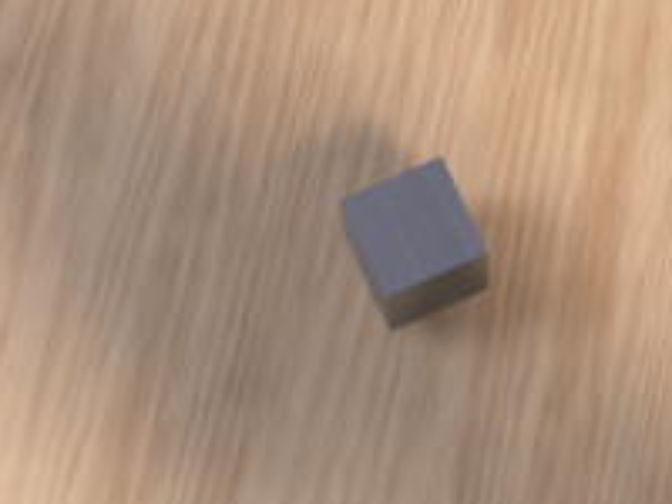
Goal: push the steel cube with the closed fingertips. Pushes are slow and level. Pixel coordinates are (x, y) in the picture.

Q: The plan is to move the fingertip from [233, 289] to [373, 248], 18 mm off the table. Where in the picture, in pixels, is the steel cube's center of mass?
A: [415, 245]

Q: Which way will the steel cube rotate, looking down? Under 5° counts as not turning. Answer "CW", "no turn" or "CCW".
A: no turn
